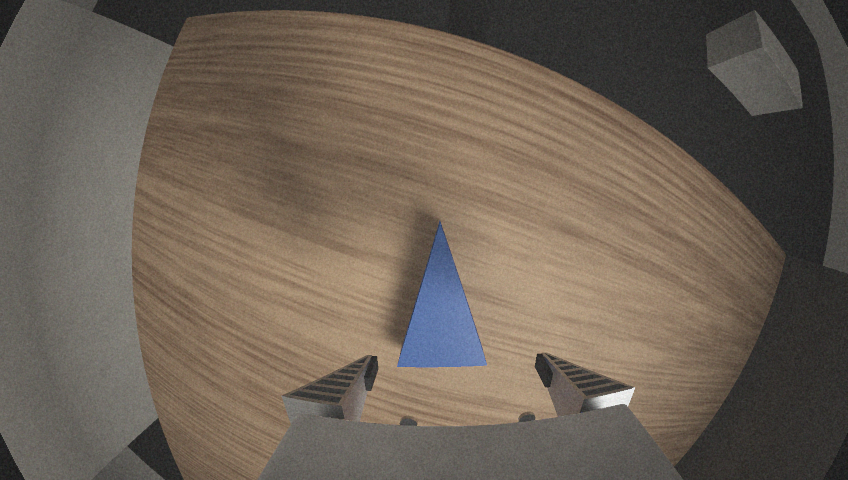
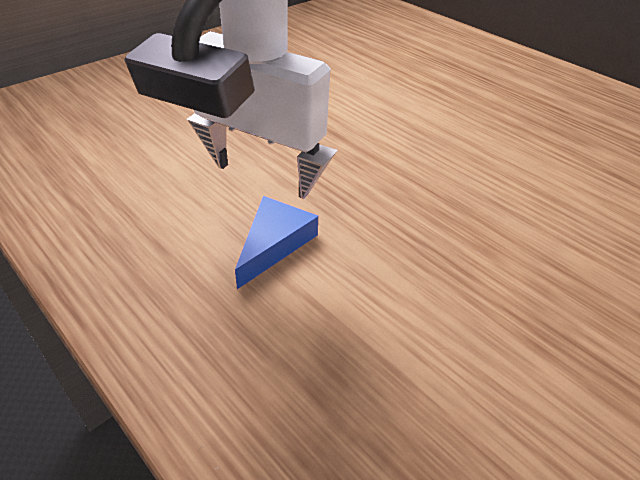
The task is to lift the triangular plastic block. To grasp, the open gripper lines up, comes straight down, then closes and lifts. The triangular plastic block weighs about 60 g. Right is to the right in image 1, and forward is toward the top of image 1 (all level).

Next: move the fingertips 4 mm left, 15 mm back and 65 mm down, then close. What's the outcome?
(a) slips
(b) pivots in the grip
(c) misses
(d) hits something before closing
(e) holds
e
